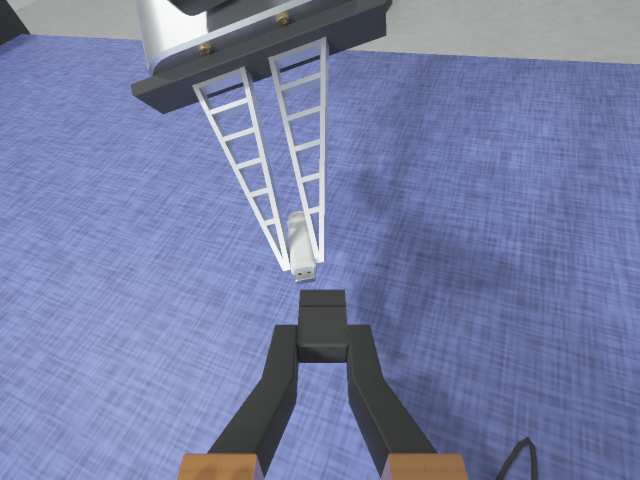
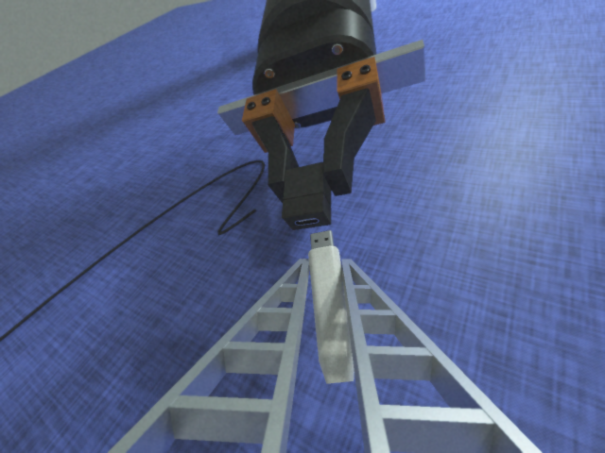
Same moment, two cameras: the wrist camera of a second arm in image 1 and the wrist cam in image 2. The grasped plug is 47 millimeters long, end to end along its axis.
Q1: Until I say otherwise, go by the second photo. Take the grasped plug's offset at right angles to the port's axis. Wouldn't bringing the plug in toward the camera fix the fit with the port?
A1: No
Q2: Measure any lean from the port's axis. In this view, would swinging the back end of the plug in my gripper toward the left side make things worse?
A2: No
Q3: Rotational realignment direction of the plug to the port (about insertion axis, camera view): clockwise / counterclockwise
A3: counterclockwise
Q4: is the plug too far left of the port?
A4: no
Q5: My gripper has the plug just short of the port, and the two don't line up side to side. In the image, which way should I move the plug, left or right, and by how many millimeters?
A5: Left, 5.5 mm
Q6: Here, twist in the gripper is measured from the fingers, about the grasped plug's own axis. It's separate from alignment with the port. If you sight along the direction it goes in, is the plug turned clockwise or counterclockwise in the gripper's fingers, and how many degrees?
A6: Counterclockwise, 11 degrees
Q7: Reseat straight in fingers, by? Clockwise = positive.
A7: +11°
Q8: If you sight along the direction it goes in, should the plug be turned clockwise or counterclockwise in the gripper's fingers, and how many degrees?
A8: Clockwise, 11 degrees
